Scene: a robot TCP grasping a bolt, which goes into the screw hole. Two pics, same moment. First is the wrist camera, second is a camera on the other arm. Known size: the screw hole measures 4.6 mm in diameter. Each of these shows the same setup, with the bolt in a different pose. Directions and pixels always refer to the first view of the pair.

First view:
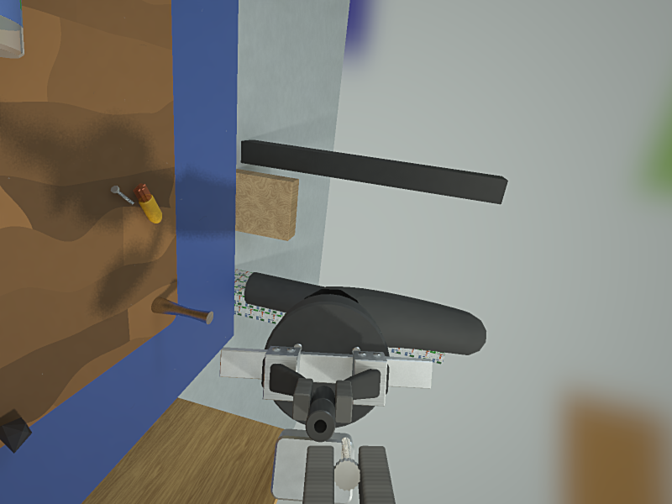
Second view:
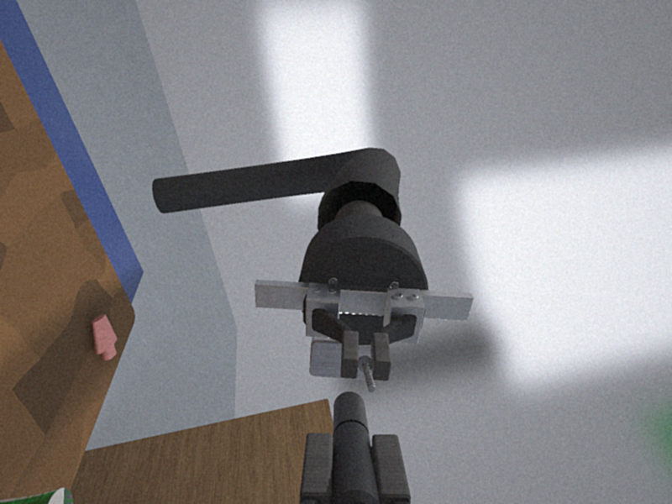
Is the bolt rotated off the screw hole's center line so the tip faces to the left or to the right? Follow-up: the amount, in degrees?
1° right

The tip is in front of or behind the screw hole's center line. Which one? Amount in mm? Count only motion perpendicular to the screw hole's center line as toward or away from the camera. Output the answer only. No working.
1.8 mm behind

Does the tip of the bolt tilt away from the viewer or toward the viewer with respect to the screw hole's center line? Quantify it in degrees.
1° away

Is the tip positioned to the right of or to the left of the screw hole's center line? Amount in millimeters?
8.8 mm right
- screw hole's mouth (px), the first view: (320, 426)
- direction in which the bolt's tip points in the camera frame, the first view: [0.02, 0.20, 0.98]

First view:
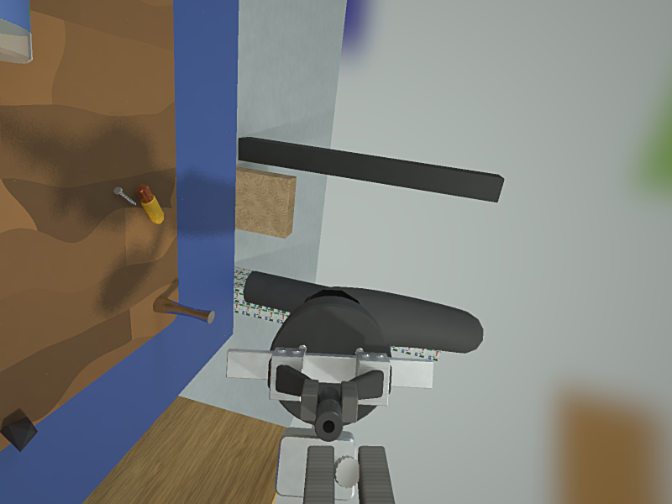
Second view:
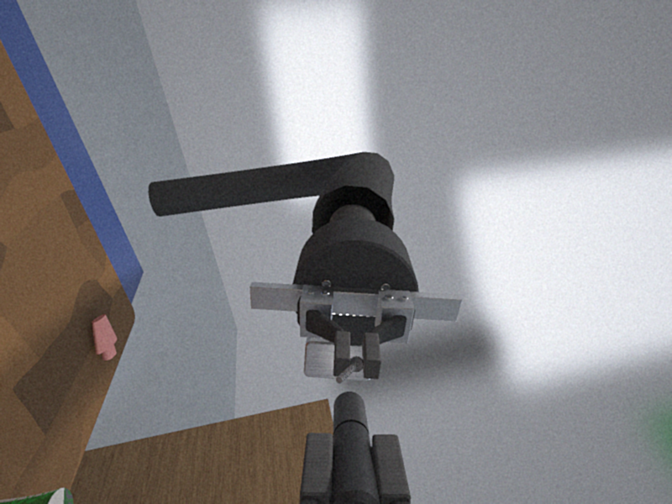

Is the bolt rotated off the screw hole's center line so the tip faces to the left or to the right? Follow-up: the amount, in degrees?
19° left

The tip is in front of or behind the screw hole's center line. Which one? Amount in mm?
1.5 mm behind

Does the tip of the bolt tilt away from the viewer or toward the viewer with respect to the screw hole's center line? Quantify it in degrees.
7° away

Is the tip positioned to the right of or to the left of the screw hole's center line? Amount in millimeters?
3.5 mm left
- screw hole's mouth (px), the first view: (328, 426)
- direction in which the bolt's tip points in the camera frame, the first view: [-0.34, 0.25, 0.91]

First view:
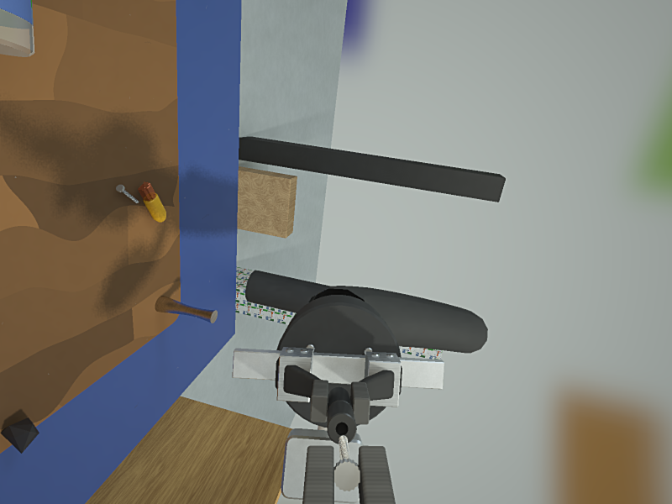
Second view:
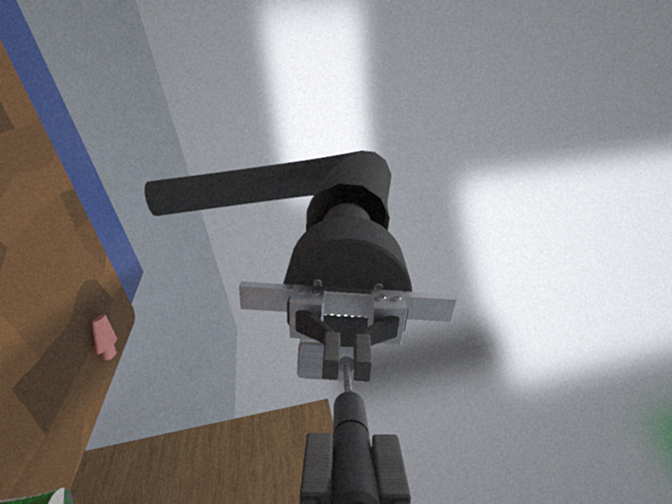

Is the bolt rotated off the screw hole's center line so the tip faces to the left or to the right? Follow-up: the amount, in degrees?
0°

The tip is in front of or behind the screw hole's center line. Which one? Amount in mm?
0.0 mm

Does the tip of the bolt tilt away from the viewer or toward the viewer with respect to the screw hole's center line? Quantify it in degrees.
0°

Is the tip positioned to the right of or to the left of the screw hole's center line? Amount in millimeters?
0.0 mm
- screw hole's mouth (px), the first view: (341, 428)
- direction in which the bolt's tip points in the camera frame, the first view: [-0.02, 0.17, 0.99]

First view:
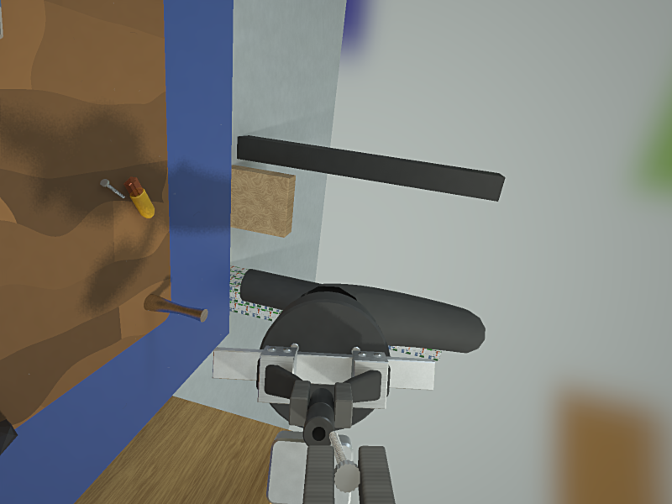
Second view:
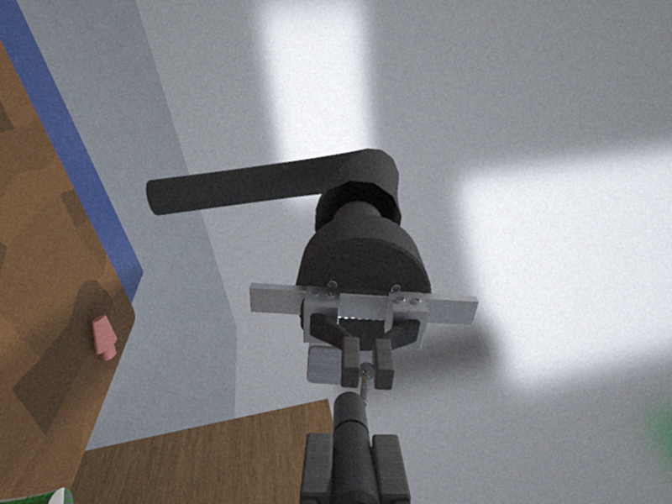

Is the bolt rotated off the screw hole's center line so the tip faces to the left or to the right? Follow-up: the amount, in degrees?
7° left

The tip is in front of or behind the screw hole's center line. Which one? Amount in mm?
0.0 mm

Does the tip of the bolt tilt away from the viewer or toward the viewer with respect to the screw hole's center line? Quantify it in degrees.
4° toward

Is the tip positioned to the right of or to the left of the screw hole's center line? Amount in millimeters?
4.9 mm right
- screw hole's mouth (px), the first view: (318, 433)
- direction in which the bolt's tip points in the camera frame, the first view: [-0.14, 0.10, 0.99]
